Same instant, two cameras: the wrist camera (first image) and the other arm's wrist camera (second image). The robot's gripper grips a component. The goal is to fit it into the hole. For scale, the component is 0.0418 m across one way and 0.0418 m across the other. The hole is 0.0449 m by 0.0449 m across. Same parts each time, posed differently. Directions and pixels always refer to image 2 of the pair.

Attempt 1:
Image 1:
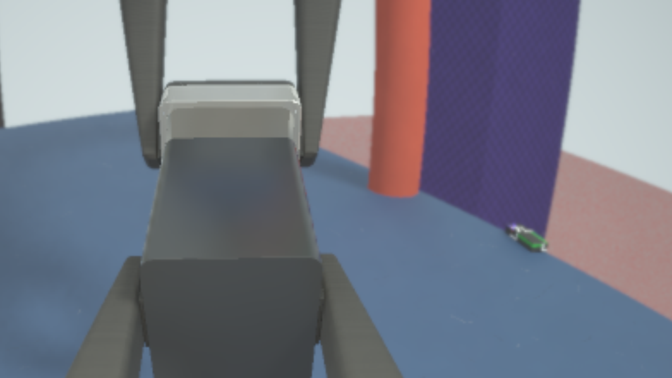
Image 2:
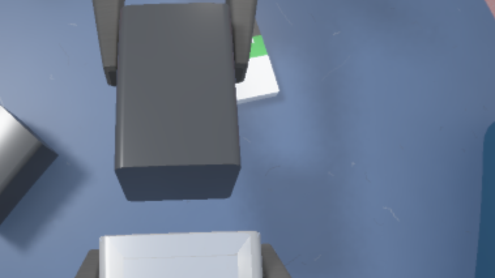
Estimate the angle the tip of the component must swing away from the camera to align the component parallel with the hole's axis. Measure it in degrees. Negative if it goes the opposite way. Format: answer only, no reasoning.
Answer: 0
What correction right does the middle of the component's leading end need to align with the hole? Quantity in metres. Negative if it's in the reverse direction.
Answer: 0.0000
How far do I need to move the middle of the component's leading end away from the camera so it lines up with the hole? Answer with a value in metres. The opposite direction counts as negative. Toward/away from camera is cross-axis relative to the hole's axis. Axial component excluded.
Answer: 0.0000
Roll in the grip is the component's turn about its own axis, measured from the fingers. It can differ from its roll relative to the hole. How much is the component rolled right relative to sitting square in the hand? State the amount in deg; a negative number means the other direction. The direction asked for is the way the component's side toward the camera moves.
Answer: 0
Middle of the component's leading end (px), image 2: [178, 184]

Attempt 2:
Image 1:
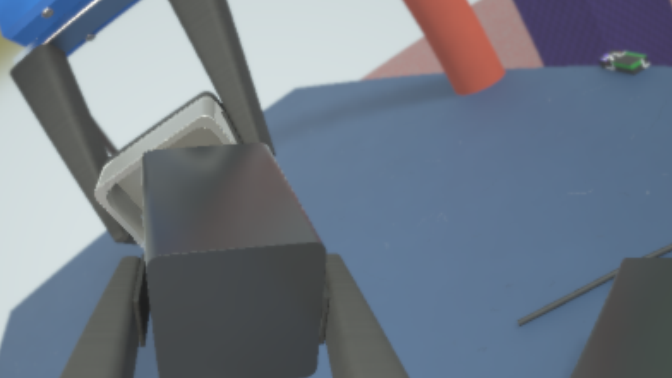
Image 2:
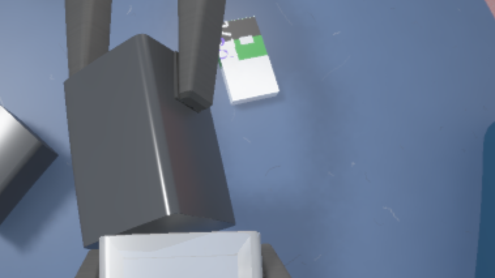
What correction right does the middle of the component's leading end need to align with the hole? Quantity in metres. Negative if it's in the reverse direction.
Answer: +0.0064
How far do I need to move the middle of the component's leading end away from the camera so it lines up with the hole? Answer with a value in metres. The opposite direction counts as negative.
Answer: -0.0008
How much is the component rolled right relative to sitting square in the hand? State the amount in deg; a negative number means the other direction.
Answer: 0
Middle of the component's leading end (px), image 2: [161, 235]

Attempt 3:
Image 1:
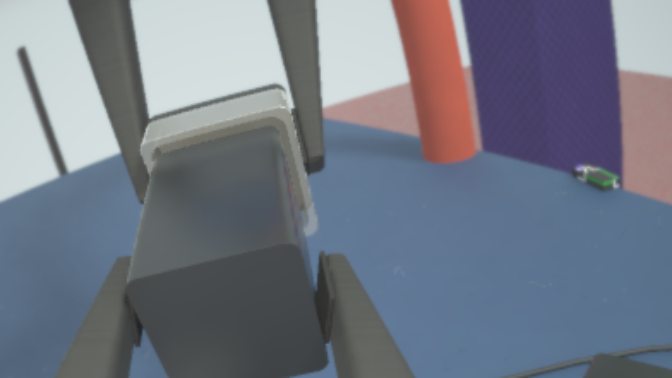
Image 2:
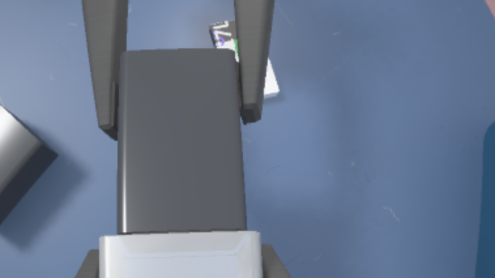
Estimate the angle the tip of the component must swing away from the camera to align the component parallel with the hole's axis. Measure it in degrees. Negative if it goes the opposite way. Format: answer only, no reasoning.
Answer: 0
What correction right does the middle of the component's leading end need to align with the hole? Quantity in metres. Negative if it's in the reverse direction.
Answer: -0.0009
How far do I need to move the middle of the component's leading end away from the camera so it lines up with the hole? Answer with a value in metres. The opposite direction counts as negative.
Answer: -0.0007
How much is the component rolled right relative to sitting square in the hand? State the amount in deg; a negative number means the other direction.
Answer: +15
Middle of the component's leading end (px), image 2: [182, 242]
